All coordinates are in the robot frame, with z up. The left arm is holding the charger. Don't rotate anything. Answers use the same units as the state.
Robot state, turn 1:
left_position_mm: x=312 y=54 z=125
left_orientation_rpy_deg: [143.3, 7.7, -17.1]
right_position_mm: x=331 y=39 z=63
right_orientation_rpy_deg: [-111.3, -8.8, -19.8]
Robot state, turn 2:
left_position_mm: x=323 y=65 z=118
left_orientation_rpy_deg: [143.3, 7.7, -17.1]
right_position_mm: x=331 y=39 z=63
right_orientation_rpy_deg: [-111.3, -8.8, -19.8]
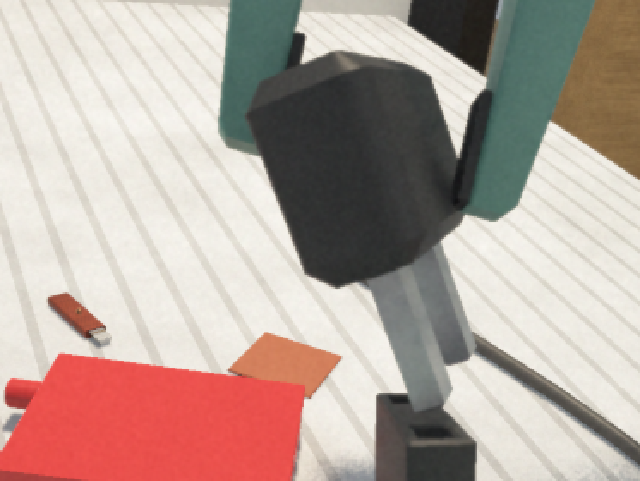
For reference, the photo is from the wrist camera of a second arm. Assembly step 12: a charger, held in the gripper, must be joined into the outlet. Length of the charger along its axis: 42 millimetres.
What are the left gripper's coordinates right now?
x=323 y=65 z=118
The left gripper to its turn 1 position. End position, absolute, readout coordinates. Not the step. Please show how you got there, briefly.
Now at x=323 y=65 z=118
Move by x=-11 y=-11 z=7
x: 323 - 11 = 312
y: 65 - 11 = 54
z: 118 + 7 = 125
Final answer: x=312 y=54 z=125
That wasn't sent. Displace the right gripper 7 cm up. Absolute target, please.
x=331 y=39 z=133
